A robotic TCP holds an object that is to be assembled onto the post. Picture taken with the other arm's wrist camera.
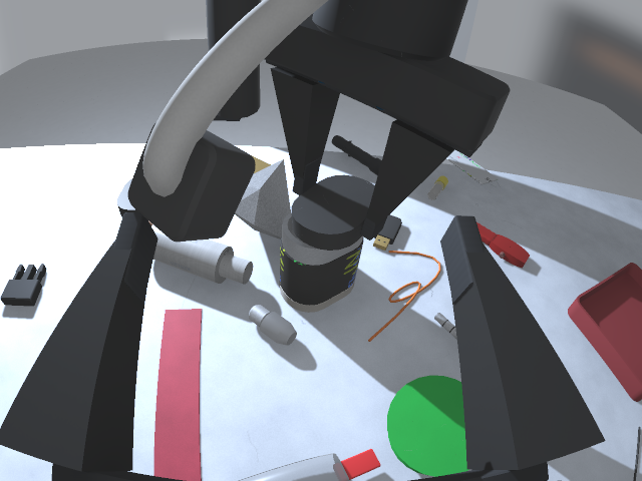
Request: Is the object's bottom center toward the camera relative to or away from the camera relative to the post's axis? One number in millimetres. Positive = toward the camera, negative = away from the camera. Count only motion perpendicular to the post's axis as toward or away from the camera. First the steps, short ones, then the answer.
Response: Bottom at (337, 217), post at (324, 221)
Gap along the axis ≈ 5.1 mm
Pushed straight on, it lands at (336, 223)
Its miss has a component of 0.3 px toward the camera
Scale that way ≈ 0.96 px/mm
Offset = 0.3 / 0.96 = 0.3 mm
Answer: 0.3
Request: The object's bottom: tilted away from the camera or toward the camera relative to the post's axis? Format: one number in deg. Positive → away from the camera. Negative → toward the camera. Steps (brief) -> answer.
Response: Bottom at (337, 217)
10 mm back along its center line: (337, 205)
If it were straight, that would be at (338, 205)
The difference has a component of 0.3 px toward the camera
At about 0.94 px/mm, that's 0.3 / 0.94 = 0.3 mm
Its tail end leans asin(0.3 / 10) = 2° that way, so its bottom points away from the camera
Answer: 2
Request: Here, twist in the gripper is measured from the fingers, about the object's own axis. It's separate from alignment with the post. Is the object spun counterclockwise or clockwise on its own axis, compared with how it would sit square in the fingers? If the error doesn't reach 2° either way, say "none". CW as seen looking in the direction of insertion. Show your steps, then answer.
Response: Across its bottom, its midline runs from (310, 204) to (366, 232)
Square in the fingers, that would run from (310, 204) to (366, 232)
So it's rolled about 0°
Answer: none
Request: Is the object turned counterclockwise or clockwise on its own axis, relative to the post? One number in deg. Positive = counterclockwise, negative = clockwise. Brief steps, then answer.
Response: Across its bottom, its midline runs from (310, 204) to (366, 232)
Matched to the post, that would run from (316, 200) to (360, 236)
So it's rolled about 14° counterclockwise
Answer: 14
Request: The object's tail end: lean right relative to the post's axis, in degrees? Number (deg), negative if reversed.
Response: -4
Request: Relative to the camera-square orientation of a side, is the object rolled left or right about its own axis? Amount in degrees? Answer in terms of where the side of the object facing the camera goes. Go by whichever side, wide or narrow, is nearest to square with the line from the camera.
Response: 35° left
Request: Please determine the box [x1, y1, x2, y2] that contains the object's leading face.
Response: [292, 190, 379, 250]
